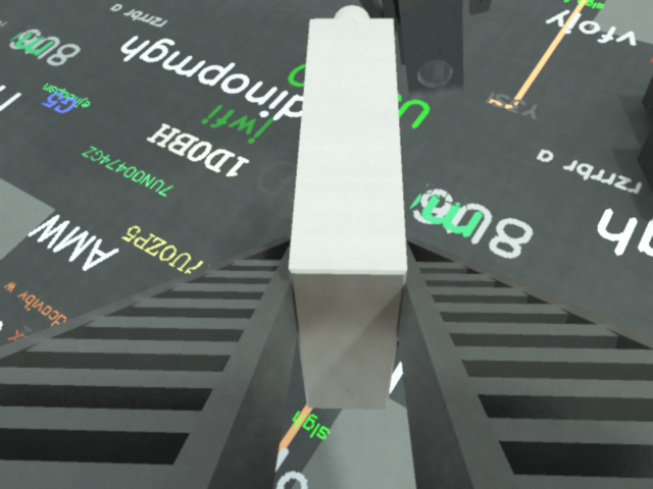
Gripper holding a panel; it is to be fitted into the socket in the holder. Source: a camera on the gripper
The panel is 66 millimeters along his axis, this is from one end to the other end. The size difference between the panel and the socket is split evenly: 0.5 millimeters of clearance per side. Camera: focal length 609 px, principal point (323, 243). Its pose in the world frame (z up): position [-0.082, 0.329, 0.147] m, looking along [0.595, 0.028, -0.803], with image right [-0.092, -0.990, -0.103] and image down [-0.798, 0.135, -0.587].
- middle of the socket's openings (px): (431, 26)
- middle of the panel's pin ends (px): (351, 73)
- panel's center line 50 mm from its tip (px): (348, 266)
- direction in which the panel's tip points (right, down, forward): [0.04, -0.80, 0.60]
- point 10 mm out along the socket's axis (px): (435, 54)
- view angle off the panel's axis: 38°
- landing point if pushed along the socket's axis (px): (351, 42)
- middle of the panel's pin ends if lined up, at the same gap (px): (435, 57)
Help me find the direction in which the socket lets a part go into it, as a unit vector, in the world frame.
[0.99, -0.12, -0.02]
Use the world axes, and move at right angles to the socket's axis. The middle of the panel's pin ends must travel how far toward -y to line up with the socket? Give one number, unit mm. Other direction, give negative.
17.5
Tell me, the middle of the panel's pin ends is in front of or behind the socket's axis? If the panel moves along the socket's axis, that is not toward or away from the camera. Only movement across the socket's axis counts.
behind
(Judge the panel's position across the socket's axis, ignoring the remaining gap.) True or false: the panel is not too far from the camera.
False
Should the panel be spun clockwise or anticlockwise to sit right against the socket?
anticlockwise
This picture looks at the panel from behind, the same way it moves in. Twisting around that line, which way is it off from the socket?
Clockwise.
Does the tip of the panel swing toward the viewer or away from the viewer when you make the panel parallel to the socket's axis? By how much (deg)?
0°
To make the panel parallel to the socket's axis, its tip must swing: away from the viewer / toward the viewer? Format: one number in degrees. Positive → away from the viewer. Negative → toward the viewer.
0
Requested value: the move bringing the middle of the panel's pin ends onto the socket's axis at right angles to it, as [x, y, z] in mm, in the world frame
[-2.1, -17.5, 2.7]
